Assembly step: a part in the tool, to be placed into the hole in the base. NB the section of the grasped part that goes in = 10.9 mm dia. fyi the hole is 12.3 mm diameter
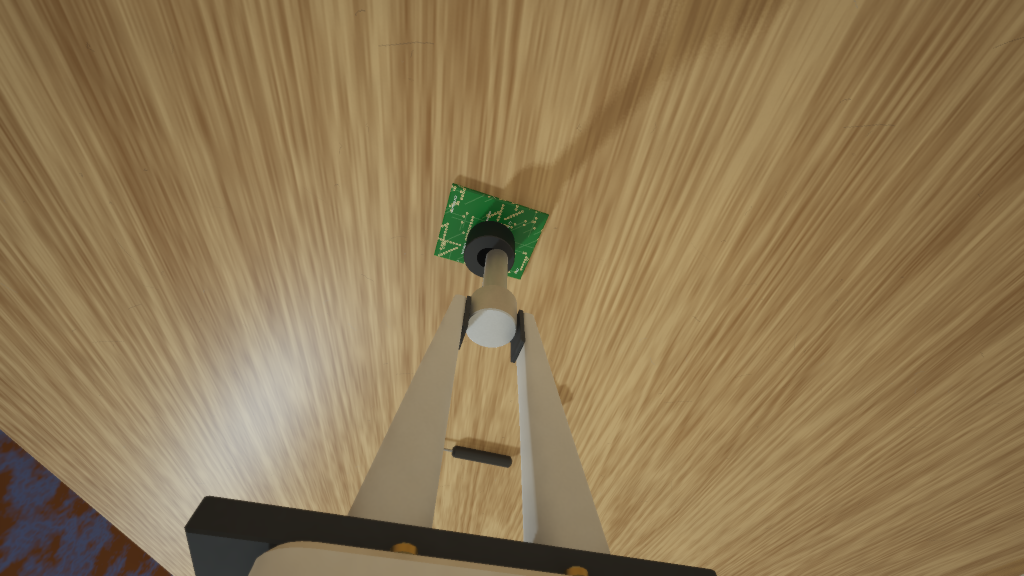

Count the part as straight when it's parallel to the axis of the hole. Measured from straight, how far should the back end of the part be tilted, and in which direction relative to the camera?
2.6°, away from the camera
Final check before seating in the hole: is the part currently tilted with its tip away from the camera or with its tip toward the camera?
It is tilted with its tip 2.6° away from the camera.
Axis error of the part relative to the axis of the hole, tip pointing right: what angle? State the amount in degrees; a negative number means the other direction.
0.2
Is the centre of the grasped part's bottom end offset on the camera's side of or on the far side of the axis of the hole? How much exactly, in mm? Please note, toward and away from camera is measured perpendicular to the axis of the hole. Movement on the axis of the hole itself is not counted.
camera's side, 0.6 mm
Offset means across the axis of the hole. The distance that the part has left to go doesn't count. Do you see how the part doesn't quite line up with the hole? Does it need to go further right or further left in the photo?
It needs to go further left.
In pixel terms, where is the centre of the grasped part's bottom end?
(496, 258)
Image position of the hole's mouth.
(489, 258)
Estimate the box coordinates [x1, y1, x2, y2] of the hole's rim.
[476, 247, 501, 268]
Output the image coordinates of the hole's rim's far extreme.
(488, 268)
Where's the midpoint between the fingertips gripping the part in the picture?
(491, 313)
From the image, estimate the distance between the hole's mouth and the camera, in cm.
19.0 cm
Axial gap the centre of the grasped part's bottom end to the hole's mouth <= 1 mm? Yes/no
yes
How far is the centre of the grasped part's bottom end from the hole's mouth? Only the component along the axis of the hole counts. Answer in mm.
0.4 mm
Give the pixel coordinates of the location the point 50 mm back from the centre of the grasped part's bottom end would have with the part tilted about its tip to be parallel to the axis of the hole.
(491, 328)
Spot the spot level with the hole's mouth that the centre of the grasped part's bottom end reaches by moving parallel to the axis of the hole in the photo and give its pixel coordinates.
(496, 258)
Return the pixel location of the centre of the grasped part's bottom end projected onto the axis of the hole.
(489, 258)
